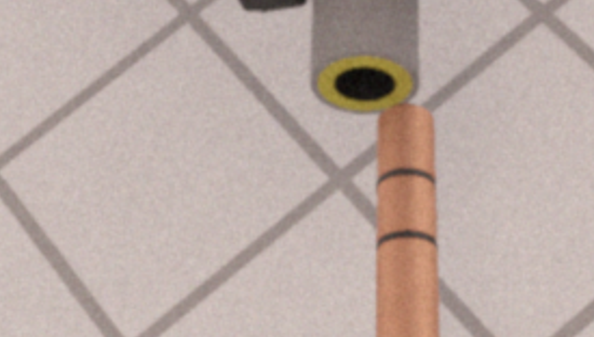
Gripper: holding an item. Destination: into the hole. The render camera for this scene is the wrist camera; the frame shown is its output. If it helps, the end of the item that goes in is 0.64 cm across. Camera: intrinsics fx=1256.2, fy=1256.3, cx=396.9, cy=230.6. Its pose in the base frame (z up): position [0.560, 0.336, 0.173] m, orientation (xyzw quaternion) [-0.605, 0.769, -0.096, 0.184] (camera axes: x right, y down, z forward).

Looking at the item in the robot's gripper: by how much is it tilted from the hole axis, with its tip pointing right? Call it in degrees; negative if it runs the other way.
0
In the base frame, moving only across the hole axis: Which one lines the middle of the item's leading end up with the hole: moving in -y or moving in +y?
+y
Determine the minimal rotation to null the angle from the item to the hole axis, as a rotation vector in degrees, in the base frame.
[-1, -2, -1]
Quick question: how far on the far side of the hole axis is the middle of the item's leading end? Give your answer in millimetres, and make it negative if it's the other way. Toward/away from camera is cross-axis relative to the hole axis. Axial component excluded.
1
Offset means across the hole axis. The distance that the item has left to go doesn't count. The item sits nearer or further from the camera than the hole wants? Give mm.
Further, 1 mm.
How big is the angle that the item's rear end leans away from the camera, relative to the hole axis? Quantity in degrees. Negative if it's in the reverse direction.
-3
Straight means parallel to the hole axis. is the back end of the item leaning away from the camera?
no
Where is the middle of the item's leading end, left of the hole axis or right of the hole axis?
right
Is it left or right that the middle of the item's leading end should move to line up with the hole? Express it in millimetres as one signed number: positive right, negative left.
-4
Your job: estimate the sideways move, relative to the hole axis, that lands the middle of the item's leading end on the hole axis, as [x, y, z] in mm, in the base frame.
[1.0, 4.0, 2.2]
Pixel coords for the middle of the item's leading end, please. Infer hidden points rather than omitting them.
(405, 114)
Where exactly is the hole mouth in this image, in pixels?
(364, 84)
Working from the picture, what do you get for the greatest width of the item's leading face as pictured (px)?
40
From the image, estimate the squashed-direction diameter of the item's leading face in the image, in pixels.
24
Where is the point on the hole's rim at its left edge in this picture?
(333, 84)
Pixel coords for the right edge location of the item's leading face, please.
(425, 114)
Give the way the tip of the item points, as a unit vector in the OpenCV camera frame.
[-0.01, -0.86, 0.51]
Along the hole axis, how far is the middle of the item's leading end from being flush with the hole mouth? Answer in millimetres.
3 mm
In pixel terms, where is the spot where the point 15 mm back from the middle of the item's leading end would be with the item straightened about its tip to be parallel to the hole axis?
(406, 235)
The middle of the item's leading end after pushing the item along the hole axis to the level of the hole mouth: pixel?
(405, 91)
